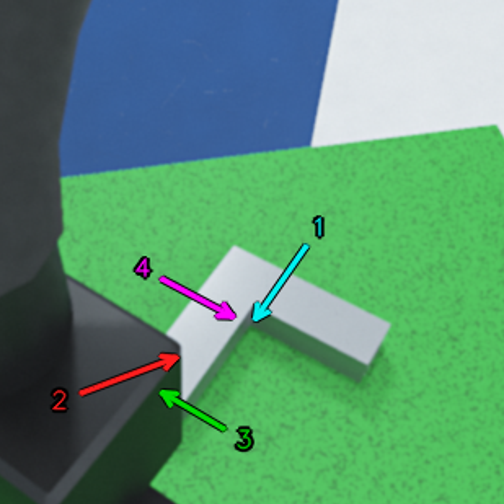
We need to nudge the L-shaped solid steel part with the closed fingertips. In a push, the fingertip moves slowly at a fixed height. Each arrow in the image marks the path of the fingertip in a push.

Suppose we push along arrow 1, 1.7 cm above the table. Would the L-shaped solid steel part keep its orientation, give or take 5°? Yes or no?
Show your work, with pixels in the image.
The push goes from (306, 246) to (255, 318).
In the image, it goes mostly down.
The center of mass is at (252, 328). Projected to the push's height, it's at (253, 322).
The push's line passes through the center of mass.
Pushing down, through the center of mass, slides it with almost no turn.
Answer: Yes
